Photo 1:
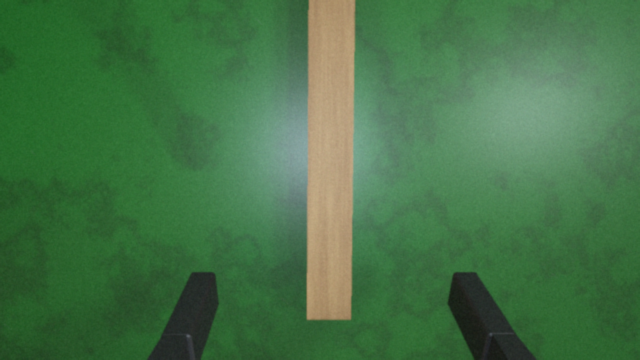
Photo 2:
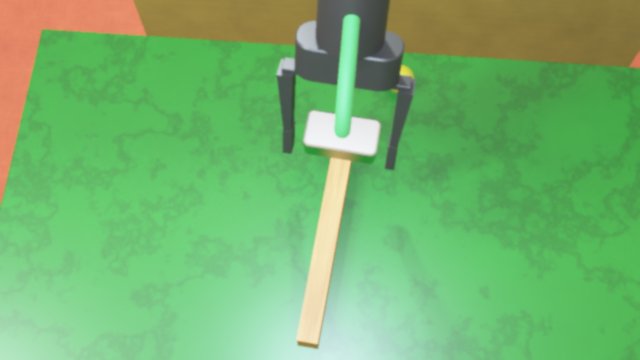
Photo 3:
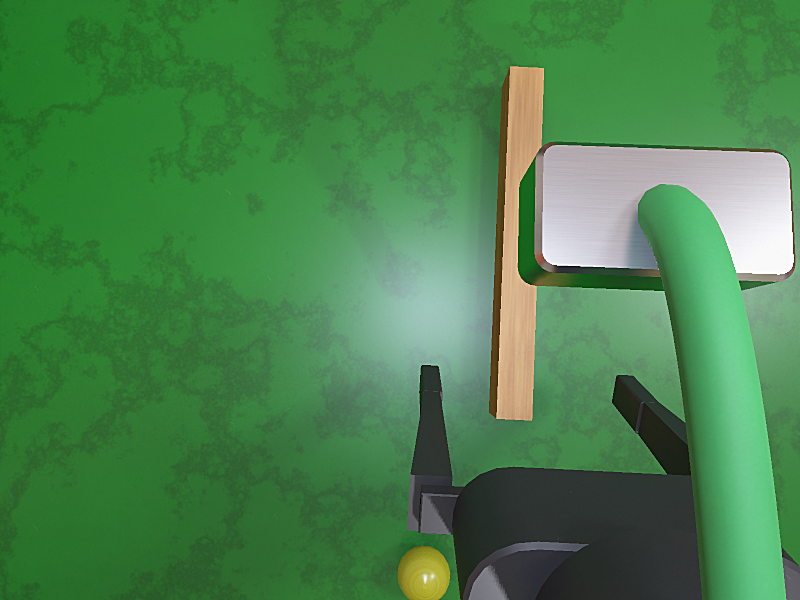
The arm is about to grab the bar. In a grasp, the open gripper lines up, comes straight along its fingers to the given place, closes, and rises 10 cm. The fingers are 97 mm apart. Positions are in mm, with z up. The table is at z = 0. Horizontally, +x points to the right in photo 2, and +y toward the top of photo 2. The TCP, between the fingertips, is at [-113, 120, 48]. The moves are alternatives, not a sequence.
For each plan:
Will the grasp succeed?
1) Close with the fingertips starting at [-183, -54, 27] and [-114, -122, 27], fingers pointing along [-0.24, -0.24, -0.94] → No.
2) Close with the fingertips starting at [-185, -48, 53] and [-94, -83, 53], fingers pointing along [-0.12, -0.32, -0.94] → No.
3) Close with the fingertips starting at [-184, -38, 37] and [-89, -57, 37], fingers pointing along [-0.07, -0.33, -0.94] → No.
